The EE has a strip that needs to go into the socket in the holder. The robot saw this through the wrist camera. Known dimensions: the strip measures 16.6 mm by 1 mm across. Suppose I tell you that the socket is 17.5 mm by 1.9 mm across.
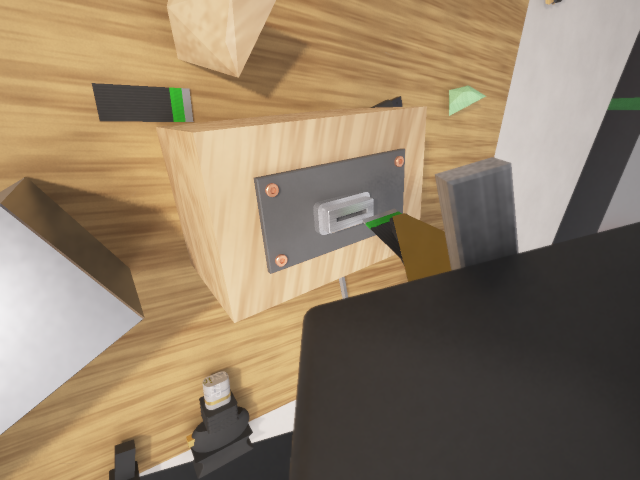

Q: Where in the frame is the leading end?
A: [378, 214]
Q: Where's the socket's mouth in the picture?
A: [352, 215]
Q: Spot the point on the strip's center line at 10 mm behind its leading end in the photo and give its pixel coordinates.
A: [387, 222]
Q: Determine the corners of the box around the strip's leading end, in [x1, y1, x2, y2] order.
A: [361, 208, 394, 221]
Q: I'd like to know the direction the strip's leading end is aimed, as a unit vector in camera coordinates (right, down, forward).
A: [-0.25, -0.41, 0.87]
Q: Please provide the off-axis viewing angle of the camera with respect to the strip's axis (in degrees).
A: 32
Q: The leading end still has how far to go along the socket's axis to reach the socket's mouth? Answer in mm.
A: 4 mm
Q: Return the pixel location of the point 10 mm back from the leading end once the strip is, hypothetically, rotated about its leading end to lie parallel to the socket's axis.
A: [394, 220]
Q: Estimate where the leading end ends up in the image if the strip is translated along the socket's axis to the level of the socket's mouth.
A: [372, 212]
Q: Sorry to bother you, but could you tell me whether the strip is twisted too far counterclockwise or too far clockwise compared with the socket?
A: Counterclockwise
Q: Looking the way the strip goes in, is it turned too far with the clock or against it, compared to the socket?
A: Against it
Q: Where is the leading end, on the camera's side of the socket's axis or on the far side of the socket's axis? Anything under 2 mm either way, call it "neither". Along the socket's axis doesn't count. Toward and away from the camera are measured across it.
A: Far side
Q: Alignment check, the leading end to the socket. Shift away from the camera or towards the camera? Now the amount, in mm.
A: 11 mm towards
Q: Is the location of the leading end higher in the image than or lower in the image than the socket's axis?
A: Higher
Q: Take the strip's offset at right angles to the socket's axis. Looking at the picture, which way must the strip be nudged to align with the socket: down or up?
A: Down
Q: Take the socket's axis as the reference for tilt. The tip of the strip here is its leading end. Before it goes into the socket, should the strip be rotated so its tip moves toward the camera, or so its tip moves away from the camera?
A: It should be rotated so its tip moves toward the camera.
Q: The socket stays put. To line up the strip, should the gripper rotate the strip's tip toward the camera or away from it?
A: Rotate the tip 16° toward the camera.
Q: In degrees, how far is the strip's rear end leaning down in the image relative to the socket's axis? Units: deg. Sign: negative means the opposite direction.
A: 11
